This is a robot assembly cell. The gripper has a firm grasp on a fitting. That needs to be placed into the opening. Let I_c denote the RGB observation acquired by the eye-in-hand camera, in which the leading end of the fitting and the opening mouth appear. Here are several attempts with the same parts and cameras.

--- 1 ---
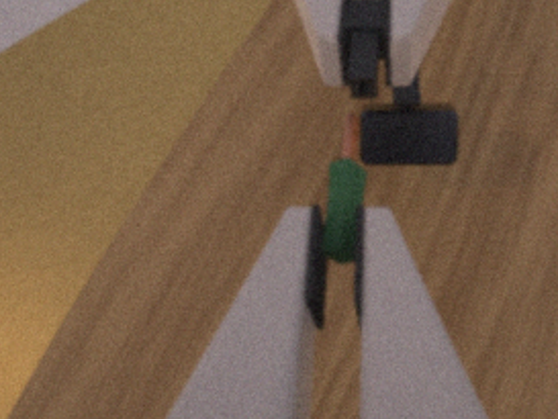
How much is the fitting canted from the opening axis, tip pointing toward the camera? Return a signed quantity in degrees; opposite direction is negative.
2
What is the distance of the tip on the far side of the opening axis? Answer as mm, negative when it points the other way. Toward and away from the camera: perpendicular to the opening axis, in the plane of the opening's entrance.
5.8
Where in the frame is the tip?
(352, 116)

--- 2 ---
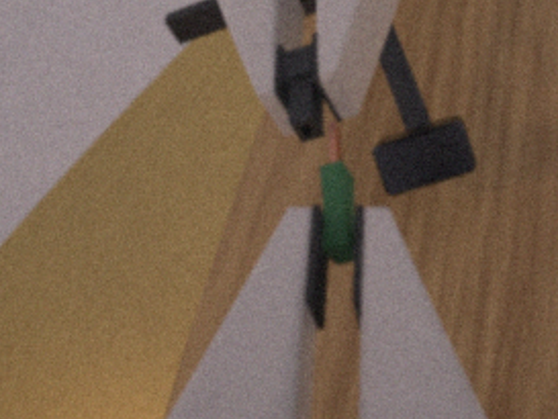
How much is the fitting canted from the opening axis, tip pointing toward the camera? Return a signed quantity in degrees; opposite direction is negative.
0
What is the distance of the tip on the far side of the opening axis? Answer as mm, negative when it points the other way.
-5.2
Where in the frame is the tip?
(334, 126)

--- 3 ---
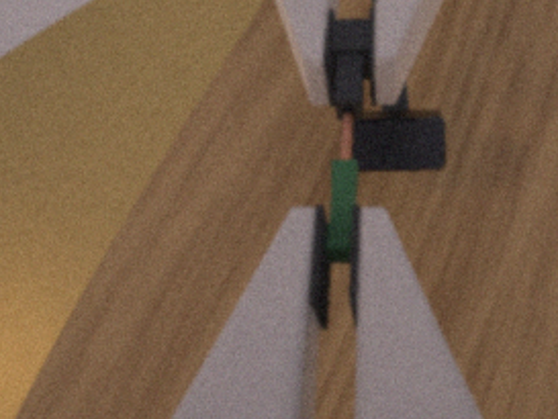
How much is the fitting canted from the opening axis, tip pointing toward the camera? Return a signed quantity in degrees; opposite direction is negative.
0
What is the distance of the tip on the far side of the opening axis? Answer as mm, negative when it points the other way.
0.0
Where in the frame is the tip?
(348, 118)

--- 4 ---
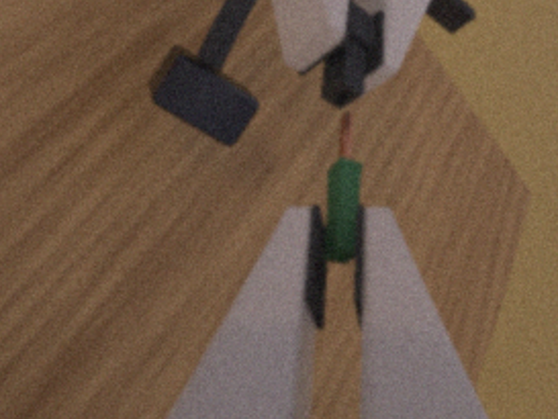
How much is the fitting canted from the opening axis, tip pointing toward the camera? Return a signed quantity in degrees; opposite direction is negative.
2
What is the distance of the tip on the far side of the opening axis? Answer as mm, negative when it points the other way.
4.9
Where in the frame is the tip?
(346, 116)

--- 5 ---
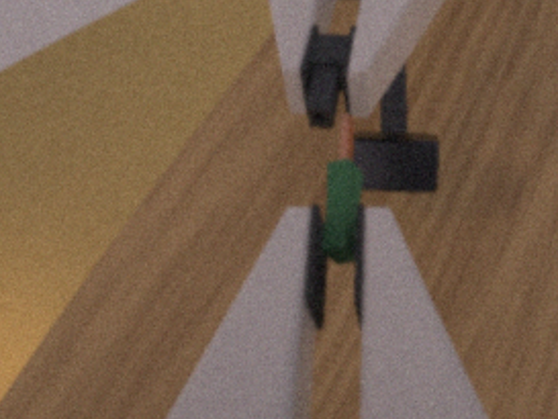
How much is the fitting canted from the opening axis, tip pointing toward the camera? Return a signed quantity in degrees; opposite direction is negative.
2
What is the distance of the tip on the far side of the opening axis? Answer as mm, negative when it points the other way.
-8.3
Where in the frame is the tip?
(348, 118)

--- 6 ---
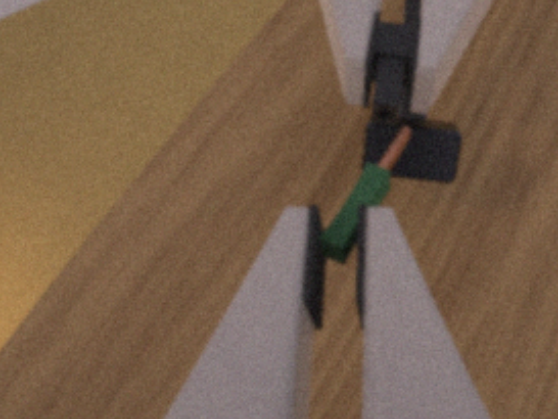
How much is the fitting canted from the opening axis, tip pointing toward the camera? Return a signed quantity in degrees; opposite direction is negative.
-1
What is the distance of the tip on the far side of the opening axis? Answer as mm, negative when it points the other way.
0.1
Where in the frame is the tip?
(405, 131)
